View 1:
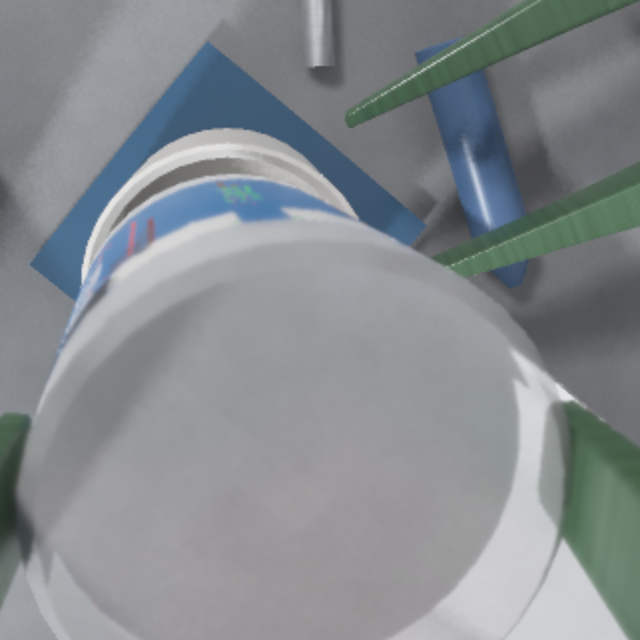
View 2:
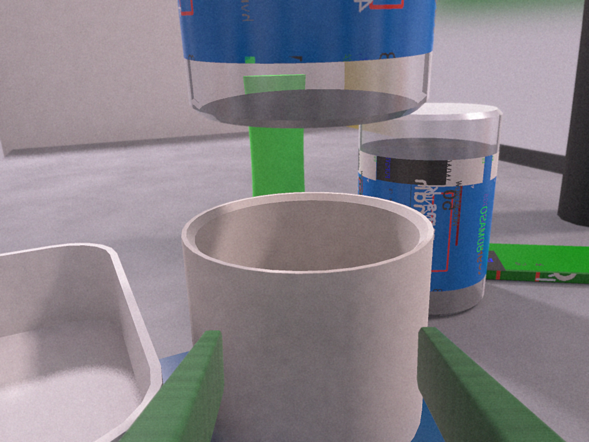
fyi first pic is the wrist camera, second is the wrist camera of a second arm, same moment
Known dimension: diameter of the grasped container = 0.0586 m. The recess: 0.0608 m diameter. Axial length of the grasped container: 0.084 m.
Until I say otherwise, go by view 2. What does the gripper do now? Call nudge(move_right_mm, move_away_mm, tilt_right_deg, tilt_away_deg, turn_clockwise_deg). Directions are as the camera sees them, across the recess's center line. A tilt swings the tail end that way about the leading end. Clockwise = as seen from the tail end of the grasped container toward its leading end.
nudge(-1.0, 0.8, 0, 5, 0)

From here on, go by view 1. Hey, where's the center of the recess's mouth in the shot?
(228, 293)

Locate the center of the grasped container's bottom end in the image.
(231, 327)

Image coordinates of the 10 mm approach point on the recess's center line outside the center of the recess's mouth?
(229, 304)

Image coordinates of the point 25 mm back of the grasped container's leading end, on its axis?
(246, 365)

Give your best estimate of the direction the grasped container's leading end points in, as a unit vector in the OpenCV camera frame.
[-0.11, -0.13, 0.99]

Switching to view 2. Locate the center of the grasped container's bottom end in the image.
(308, 104)

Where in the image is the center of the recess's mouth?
(306, 223)

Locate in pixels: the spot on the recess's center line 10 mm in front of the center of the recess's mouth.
(305, 187)

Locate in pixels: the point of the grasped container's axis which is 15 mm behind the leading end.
(306, 41)

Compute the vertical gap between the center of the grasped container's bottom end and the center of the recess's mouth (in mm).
31.7

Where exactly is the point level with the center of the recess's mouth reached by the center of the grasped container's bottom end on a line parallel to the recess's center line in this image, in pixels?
(310, 223)

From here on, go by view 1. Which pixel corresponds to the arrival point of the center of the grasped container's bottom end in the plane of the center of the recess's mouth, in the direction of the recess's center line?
(230, 287)

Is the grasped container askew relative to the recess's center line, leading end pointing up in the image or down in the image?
down

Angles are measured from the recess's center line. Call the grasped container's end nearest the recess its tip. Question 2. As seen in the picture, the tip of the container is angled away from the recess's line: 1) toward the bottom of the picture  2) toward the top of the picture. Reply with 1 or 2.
1
